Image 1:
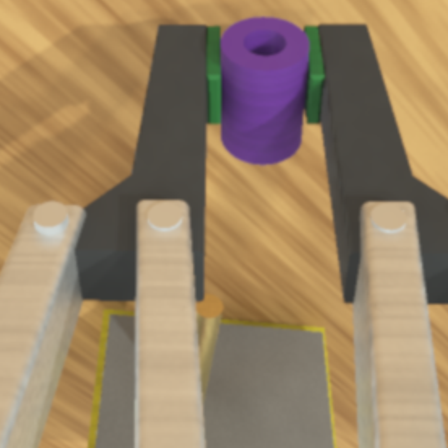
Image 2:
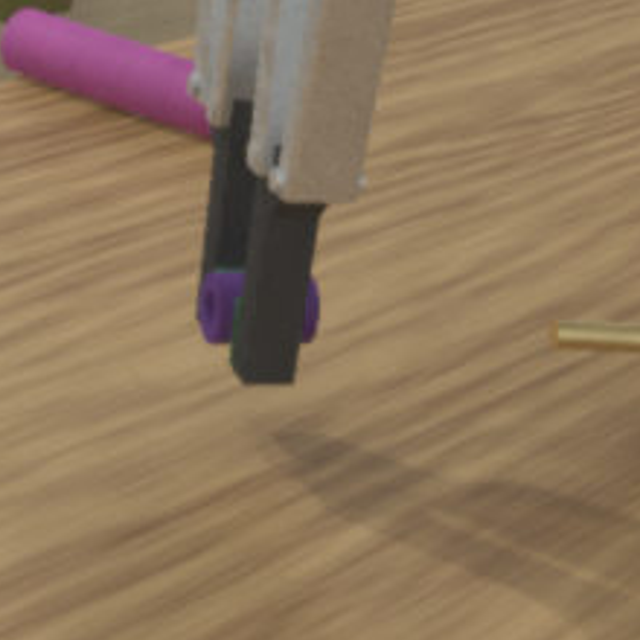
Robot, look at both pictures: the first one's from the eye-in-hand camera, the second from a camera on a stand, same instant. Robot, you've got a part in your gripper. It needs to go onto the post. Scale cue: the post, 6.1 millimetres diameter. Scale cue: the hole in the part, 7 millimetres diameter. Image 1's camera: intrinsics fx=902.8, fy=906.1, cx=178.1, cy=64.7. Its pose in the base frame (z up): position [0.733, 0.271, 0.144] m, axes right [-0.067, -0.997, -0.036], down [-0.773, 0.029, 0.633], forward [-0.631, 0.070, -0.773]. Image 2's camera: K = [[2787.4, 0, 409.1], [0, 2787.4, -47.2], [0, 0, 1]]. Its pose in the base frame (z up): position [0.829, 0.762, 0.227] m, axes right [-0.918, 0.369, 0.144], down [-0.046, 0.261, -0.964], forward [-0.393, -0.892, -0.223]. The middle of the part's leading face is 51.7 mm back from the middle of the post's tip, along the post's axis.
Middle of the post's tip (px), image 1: (208, 305)
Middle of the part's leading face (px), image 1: (261, 137)
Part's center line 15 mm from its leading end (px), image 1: (263, 71)
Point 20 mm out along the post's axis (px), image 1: (219, 245)
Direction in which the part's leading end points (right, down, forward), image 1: [0.03, 0.78, 0.63]
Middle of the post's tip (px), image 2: (554, 334)
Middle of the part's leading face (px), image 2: (308, 308)
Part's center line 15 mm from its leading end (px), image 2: (238, 308)
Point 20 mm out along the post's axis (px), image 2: (461, 329)
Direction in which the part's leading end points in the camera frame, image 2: [0.93, 0.05, 0.36]
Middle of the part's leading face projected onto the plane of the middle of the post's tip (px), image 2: (550, 321)
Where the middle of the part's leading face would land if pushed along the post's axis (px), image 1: (225, 312)

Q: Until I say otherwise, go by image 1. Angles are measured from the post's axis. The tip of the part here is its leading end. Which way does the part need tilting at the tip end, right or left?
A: Left

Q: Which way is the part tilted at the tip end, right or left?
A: Right

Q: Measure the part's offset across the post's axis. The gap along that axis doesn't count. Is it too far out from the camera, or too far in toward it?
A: Too far in toward the camera, 0.7 mm.

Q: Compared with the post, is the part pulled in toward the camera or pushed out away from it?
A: Pulled in
